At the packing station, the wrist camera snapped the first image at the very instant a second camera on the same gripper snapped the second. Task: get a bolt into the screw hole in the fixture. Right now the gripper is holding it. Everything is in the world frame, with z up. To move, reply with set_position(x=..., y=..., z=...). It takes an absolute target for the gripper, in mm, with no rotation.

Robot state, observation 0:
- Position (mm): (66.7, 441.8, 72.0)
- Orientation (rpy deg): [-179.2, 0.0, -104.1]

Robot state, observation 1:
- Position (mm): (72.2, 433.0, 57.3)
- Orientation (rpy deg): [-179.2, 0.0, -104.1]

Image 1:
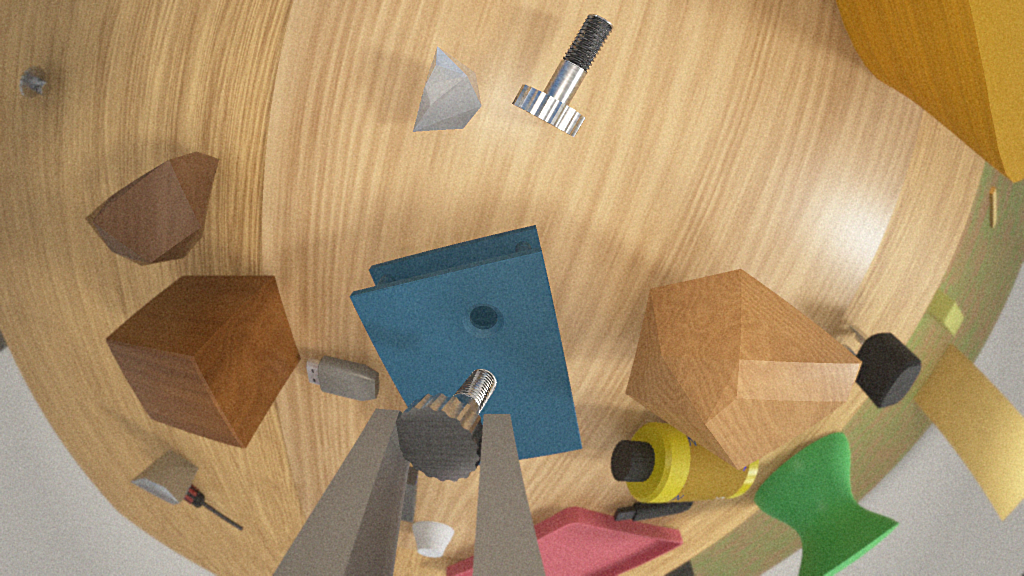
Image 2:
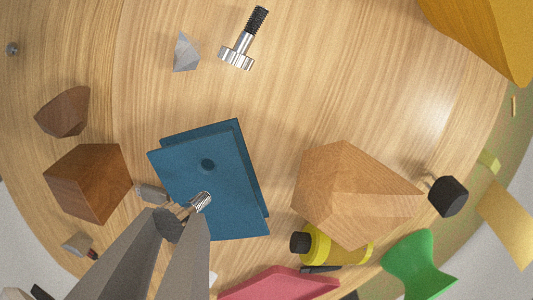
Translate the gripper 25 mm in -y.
set_position(x=72.2, y=408.0, z=57.3)
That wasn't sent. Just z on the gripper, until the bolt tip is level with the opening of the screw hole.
set_position(x=72.2, y=433.0, z=45.0)
